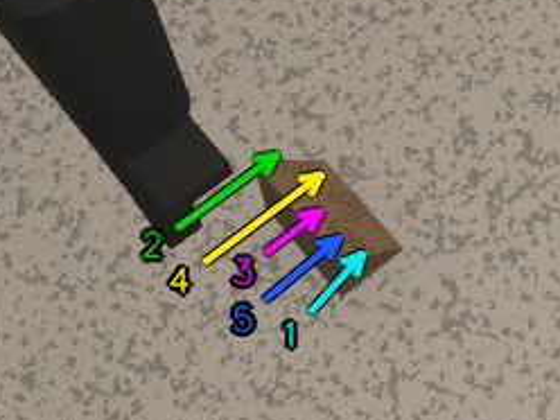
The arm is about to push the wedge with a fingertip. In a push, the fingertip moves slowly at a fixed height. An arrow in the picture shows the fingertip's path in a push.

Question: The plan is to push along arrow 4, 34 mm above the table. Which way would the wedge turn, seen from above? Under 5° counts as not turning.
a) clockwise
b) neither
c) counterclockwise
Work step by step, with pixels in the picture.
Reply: The push goes from (205, 261) to (321, 175).
In the picture, it goes mostly right.
The center of mass is at (323, 222). Projected to the push's height, it's at (321, 204).
The push's line passes above the center of mass.
Pushing right, above the center of mass, turns it clockwise.
Answer: a
